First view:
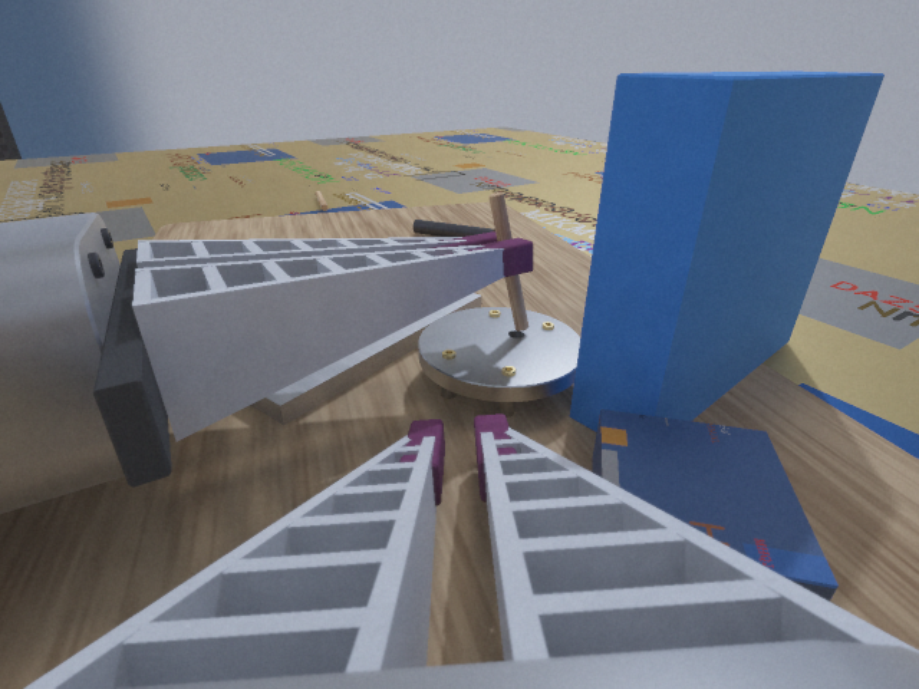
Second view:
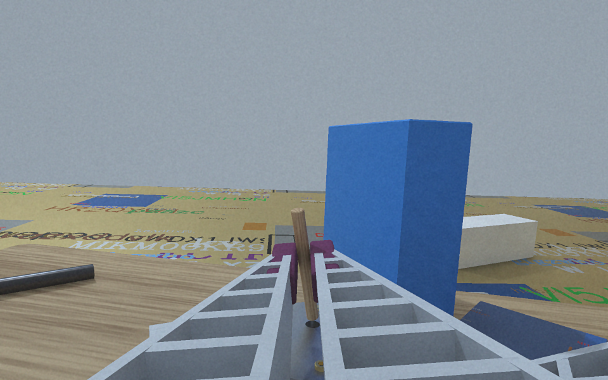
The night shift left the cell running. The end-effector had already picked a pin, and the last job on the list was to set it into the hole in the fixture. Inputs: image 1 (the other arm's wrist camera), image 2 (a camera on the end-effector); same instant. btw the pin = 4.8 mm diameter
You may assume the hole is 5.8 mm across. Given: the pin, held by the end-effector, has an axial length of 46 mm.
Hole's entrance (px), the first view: (516, 334)
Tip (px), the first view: (522, 328)
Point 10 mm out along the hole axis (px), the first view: (518, 307)
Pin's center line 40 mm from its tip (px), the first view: (499, 213)
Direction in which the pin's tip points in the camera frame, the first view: [0.22, 0.88, 0.42]
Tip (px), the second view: (312, 317)
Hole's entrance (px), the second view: (312, 324)
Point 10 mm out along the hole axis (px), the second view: (313, 300)
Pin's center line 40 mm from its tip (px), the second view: (299, 225)
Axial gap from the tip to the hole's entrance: 1.7 mm
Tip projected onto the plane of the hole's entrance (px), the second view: (312, 321)
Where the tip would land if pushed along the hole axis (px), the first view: (521, 332)
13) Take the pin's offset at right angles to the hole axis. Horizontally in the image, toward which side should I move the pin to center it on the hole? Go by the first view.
The left.
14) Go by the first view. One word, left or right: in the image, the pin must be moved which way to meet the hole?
left
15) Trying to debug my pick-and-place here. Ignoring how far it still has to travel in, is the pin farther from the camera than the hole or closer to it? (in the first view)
Farther
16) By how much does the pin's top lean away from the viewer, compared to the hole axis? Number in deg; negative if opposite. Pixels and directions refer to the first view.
+1
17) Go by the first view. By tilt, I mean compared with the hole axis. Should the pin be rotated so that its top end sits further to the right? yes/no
yes
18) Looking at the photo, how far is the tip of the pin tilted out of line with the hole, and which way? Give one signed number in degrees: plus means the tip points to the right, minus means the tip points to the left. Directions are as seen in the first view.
14°
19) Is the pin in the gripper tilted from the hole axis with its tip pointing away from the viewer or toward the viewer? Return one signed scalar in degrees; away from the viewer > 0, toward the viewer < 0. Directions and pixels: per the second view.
+11
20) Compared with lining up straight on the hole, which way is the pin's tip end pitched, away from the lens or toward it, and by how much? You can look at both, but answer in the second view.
Away from the lens, 11°
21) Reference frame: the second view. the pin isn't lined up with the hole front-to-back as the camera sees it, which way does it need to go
forward, toward the camera
